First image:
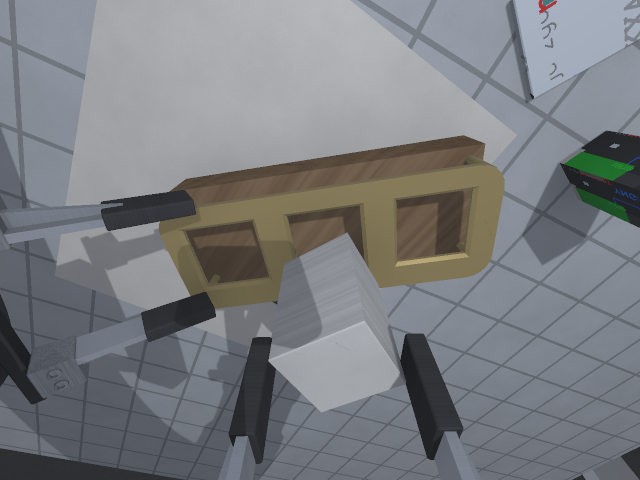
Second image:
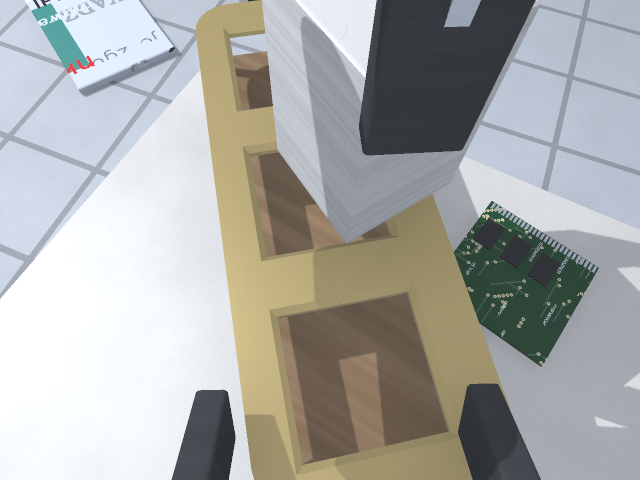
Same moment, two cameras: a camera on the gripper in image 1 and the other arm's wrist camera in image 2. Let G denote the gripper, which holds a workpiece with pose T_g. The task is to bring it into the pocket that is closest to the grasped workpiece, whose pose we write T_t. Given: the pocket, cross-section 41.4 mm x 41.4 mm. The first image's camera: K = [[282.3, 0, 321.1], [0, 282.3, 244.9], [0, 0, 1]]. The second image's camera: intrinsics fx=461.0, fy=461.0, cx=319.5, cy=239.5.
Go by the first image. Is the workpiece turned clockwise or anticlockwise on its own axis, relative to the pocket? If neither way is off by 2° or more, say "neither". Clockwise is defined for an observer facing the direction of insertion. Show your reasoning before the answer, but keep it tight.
Across its tip, its midline runs from (303,286) to (362,259)
Matched to the pocket, that would run from (299,277) to (365,269)
So it's rolled about 21° anticlockwise
Answer: Anticlockwise
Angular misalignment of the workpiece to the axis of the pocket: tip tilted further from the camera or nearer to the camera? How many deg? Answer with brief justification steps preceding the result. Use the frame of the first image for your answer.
If it were straight, the workpiece would be seen about 36° from end-on
It's seen about 36° from end-on
Its tail end leans 36 - 36 = 0°
Answer: 0°
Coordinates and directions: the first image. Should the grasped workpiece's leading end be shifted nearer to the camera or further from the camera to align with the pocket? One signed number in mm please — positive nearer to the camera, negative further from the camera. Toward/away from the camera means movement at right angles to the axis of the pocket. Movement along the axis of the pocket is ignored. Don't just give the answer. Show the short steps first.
The first image: tip at (332,273), pocket at (328,244)
The second image: tip at (362,167), pocket at (317,189)
Let g be the gap along the axis, d the offset away from the first image's camera, and s the offset to the right in the first image
s ≈ 1.1 mm
In the first image it looks 17.5 mm out along the axis: 0.5 g + 0.86 d - 0.01 s = 17.5
In the second image it looks 14.7 mm across the axis (right is positive): 0.99 d - 0.15 s = 14.7
Solving: g = 9.2 mm, d = 15.0 mm
Answer: 15.0
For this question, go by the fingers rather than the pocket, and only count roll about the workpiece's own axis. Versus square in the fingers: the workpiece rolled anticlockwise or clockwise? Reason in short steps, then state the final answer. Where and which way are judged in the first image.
Across its tip, its midline runs from (303,286) to (362,259)
Square in the fingers, that would run from (298,274) to (365,272)
So it's rolled about 29° anticlockwise
Answer: Anticlockwise
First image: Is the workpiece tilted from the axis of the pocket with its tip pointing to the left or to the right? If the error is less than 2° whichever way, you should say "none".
none
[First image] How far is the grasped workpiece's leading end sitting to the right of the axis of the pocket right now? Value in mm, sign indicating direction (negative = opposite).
1.1
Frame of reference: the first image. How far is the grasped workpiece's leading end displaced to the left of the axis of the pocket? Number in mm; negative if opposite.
-1.1
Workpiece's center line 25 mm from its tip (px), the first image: (334,302)
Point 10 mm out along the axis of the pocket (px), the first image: (328,253)
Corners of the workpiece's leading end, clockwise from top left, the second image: (280,151), (376,103), (447,183), (346,242)
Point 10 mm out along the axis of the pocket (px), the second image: (317,173)
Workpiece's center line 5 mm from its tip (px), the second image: (364,158)
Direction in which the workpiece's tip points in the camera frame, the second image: [-0.02, 0.43, 0.90]
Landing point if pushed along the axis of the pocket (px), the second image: (360,182)
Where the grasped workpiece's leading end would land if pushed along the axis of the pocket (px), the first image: (331,264)
